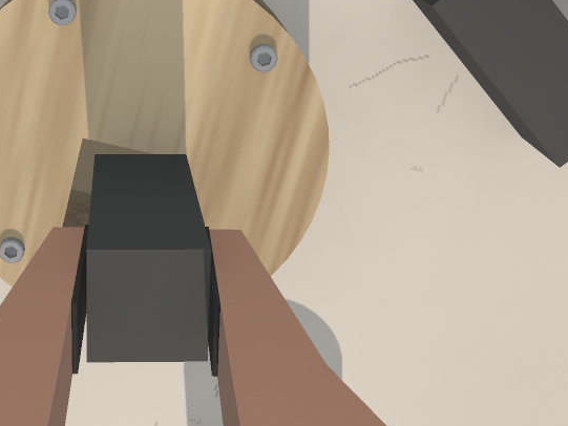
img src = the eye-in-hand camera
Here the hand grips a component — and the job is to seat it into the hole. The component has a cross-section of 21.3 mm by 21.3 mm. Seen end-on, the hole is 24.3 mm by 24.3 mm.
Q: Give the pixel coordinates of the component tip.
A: [140, 197]

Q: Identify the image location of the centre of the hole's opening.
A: [121, 196]

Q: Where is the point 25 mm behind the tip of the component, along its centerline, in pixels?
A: [143, 241]

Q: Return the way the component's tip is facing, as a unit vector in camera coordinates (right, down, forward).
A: [-0.03, -0.21, 0.98]

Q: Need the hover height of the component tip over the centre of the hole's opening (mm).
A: 1.2

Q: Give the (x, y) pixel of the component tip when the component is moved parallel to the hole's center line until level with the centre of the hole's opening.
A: [140, 195]

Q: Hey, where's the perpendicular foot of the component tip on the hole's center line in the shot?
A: [121, 198]

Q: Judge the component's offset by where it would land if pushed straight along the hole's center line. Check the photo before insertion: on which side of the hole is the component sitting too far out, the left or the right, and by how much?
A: The right, 4.3 mm

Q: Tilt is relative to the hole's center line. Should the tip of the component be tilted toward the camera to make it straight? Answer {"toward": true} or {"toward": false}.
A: {"toward": true}

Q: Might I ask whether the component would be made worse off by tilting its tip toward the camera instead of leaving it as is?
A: No

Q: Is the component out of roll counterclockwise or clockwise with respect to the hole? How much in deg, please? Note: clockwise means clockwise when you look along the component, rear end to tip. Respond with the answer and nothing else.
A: 13 deg counterclockwise

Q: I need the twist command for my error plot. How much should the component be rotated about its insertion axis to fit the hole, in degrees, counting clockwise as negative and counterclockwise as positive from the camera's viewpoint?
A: -13°

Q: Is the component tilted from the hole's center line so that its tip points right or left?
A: left

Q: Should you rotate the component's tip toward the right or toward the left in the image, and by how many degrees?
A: Toward the right, 2°

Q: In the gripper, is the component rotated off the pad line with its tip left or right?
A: left
